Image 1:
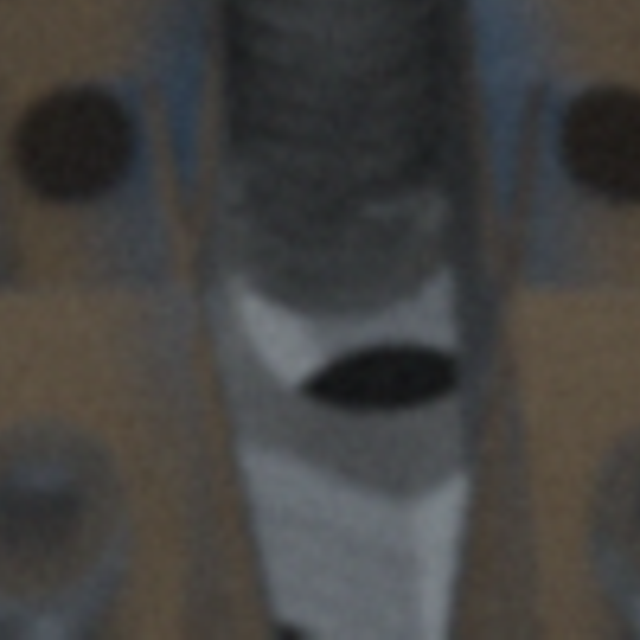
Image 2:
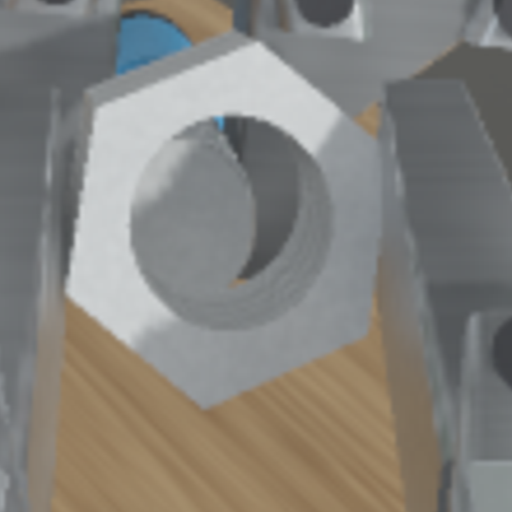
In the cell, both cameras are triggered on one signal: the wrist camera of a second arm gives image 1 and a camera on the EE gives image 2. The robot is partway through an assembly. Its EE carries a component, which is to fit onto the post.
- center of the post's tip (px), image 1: (335, 225)
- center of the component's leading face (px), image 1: (380, 292)
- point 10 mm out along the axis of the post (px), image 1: (337, 383)
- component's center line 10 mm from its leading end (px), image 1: (396, 452)
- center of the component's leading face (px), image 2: (208, 192)
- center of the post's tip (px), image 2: (174, 222)
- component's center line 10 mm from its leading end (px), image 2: (231, 221)
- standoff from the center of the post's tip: 2 mm
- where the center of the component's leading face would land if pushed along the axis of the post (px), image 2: (206, 187)
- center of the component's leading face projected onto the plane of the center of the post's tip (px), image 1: (380, 267)

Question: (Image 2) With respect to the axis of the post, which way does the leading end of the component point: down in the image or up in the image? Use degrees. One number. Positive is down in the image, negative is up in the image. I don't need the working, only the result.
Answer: 0

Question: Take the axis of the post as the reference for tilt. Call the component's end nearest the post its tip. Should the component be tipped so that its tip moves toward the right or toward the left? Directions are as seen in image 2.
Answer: Its tip should move toward the right.

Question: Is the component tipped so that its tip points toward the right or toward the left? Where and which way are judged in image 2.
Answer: Its tip points toward the left.

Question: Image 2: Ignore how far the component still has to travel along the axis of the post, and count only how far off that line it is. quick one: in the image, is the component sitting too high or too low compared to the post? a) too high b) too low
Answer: a

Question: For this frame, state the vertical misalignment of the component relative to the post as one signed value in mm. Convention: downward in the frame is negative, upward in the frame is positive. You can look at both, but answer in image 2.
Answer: +2 mm

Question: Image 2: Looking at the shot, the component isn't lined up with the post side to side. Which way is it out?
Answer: Right

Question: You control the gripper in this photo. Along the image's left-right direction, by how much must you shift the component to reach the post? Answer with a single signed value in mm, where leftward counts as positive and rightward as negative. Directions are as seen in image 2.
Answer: +2 mm

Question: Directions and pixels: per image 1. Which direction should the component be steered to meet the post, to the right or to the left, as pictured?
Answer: It should be steered to the left.
